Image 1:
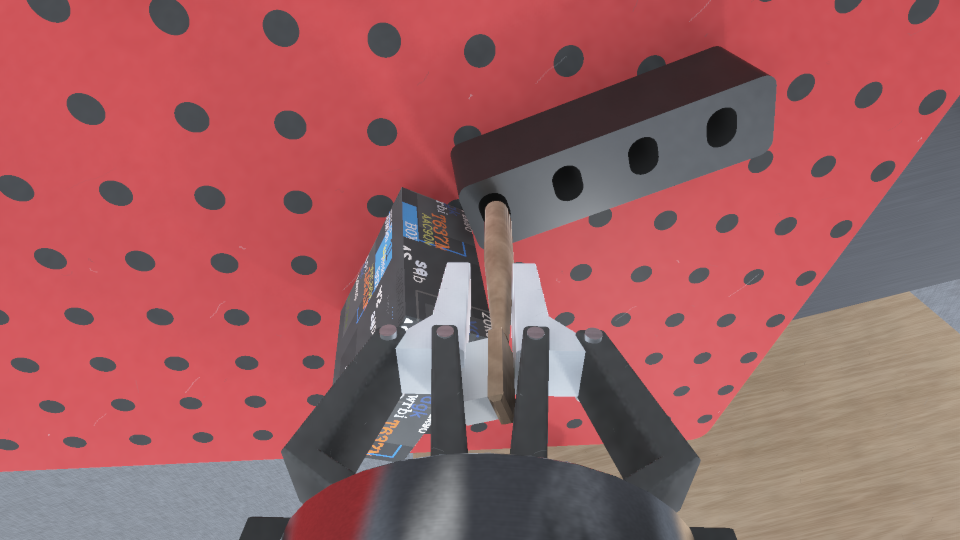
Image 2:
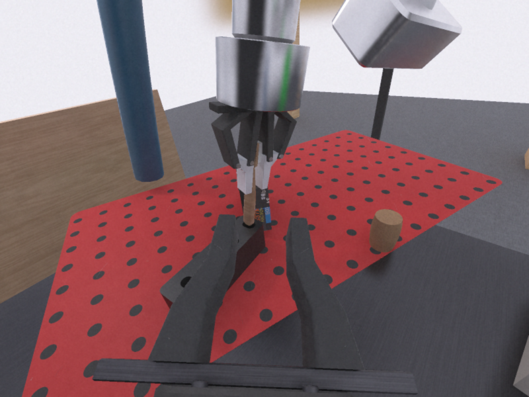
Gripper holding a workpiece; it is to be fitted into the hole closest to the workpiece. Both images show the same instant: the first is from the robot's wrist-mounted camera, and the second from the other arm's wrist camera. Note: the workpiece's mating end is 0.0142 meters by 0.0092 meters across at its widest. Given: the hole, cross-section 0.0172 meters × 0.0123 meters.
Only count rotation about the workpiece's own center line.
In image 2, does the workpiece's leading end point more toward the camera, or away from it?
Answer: away
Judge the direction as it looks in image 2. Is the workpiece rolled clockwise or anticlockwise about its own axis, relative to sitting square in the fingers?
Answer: anticlockwise
